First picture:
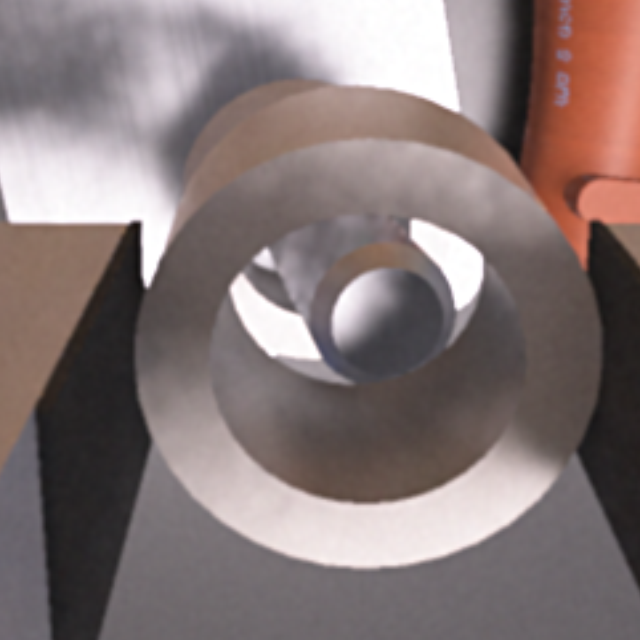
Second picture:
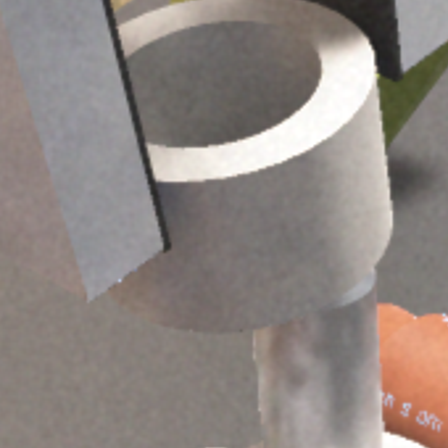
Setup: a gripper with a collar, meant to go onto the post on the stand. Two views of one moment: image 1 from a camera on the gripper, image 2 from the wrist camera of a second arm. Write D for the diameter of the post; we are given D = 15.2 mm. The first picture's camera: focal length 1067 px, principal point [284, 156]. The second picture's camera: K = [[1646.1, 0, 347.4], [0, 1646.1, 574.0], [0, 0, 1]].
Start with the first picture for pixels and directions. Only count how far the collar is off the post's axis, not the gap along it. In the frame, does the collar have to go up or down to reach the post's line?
It has to go down in the frame.
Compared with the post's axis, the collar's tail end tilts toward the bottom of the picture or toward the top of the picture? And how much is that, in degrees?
4° down
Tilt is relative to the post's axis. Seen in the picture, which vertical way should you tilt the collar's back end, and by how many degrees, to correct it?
Up, 4°
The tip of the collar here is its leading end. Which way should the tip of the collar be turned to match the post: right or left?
Left
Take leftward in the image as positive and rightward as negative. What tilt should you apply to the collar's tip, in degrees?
10°
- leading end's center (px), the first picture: [355, 268]
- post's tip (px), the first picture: [388, 322]
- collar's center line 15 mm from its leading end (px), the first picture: [363, 335]
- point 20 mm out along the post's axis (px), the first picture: [448, 406]
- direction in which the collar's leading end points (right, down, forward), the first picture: [0.02, -0.26, 0.97]
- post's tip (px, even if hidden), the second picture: [310, 263]
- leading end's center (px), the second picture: [243, 234]
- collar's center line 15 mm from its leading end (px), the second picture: [220, 124]
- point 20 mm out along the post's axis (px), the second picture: [298, 100]
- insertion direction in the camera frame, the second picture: [0.05, 0.77, 0.63]
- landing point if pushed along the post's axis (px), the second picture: [245, 259]
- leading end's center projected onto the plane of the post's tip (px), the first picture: [348, 258]
